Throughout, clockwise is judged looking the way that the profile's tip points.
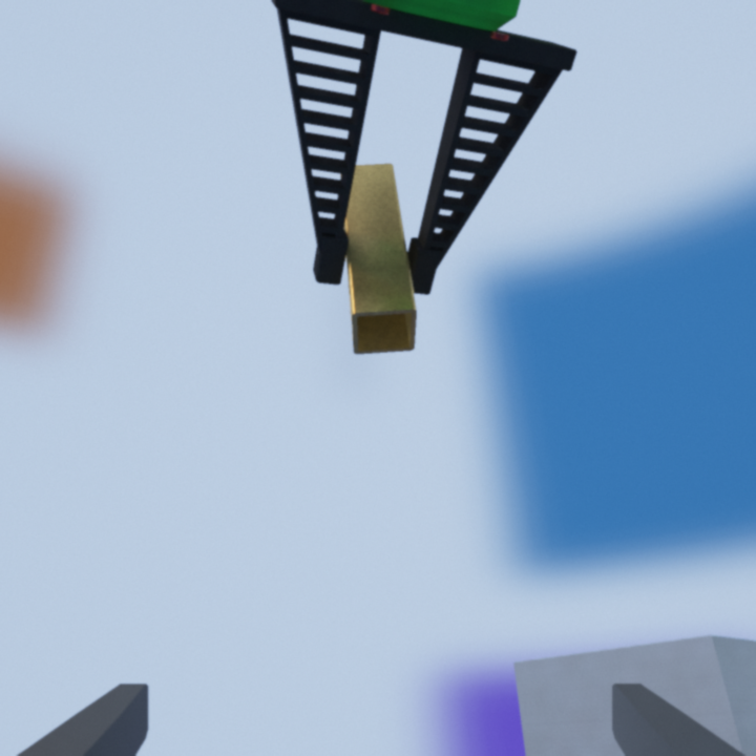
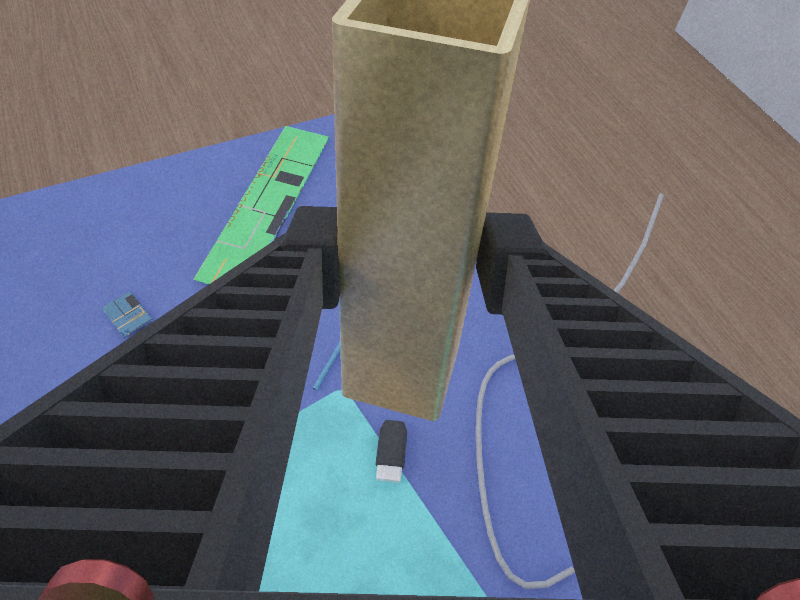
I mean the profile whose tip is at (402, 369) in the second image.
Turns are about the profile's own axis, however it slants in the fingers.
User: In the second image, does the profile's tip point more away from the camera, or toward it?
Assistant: away

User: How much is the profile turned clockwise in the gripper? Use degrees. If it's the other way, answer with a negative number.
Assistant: 15

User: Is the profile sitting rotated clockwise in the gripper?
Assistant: yes
